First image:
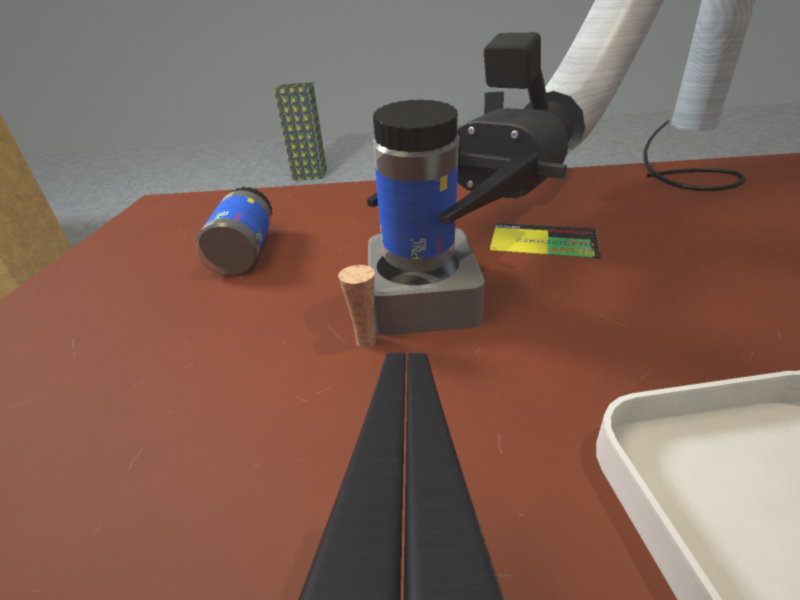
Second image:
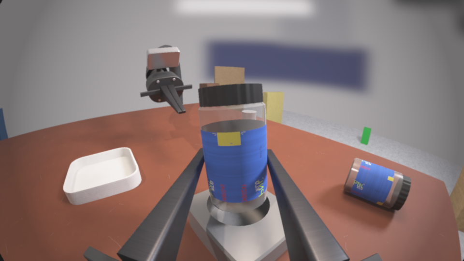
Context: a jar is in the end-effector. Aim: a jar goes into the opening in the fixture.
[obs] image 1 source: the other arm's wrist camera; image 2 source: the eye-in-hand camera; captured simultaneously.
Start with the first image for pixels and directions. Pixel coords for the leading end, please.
(418, 252)
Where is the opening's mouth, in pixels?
(417, 263)
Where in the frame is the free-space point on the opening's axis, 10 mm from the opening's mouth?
(417, 250)
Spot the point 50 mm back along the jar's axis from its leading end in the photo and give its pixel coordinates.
(416, 181)
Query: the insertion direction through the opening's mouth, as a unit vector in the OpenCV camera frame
[0.07, 0.83, 0.55]
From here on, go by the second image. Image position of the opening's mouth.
(238, 202)
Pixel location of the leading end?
(238, 196)
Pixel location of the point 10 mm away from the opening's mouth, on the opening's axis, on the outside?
(238, 193)
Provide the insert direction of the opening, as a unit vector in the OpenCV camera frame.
[-0.01, 0.95, 0.30]
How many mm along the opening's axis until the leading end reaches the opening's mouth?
8 mm
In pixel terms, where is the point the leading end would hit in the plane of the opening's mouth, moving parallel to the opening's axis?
(238, 203)
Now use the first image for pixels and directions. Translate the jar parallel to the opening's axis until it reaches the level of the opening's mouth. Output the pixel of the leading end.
(418, 262)
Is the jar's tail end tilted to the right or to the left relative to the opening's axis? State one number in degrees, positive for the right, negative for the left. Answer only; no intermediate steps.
1.1
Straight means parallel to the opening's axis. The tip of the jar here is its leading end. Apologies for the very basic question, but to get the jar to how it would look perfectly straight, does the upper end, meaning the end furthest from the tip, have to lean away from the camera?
Yes
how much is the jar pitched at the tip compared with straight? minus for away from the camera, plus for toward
-7.4°
